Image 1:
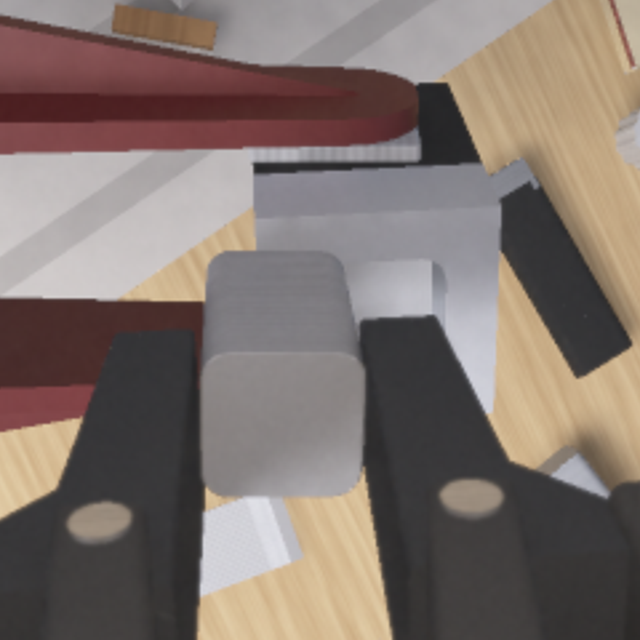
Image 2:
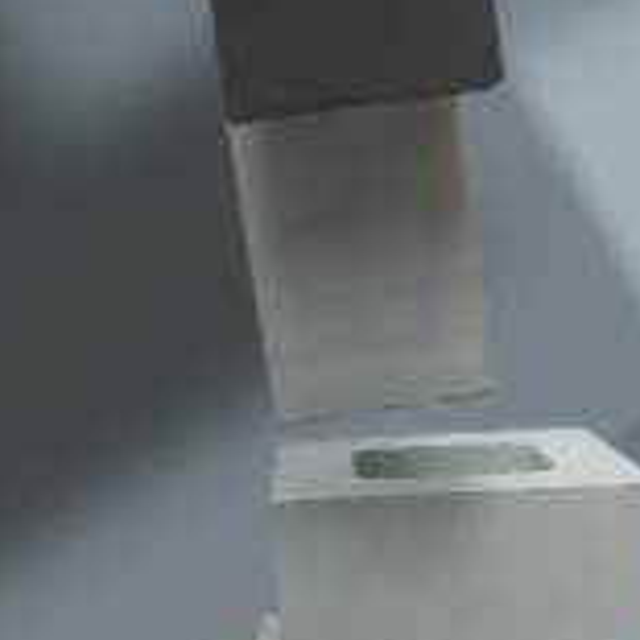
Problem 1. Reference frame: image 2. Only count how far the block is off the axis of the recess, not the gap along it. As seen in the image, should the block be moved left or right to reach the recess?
Right
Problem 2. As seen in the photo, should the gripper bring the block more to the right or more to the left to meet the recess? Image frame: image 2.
It should bring it more to the right.
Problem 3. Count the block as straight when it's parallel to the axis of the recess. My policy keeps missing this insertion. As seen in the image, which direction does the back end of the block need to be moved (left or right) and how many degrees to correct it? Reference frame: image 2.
Right, 6 degrees
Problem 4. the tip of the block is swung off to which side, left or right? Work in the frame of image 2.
right
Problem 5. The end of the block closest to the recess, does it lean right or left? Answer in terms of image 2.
It leans right.
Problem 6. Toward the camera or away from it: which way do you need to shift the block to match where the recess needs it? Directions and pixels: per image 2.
Away
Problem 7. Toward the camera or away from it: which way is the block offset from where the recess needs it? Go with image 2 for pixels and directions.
Toward
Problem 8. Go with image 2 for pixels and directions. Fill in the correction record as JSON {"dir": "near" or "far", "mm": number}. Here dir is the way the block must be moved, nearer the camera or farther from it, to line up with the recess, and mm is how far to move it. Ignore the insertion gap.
{"dir": "far", "mm": 13.7}
